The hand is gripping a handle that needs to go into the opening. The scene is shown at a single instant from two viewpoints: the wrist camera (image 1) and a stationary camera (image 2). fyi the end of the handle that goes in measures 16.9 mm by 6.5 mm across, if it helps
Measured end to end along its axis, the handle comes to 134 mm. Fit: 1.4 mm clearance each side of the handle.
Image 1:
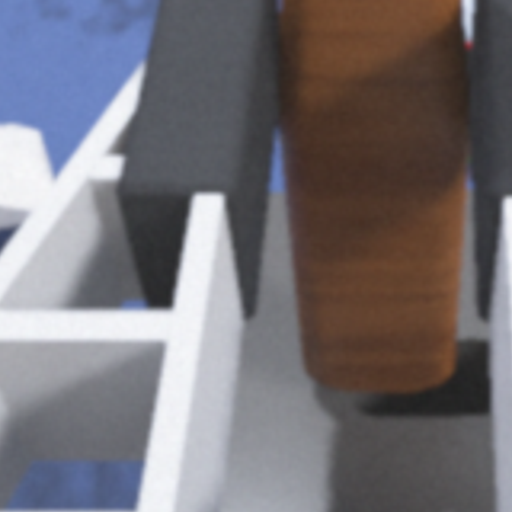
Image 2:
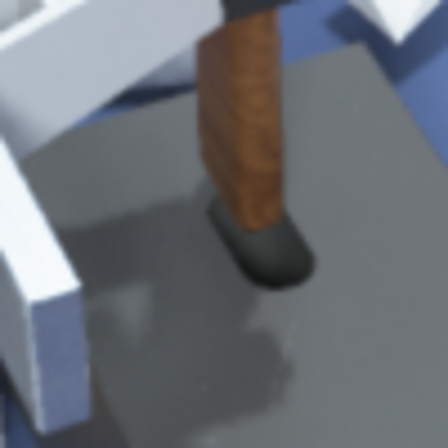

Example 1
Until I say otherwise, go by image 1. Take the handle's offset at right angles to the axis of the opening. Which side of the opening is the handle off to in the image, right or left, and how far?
Left, 5.7 mm
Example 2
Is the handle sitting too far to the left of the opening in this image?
Yes
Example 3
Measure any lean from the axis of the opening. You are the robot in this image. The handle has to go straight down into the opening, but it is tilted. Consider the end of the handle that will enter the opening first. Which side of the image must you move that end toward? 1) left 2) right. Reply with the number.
2
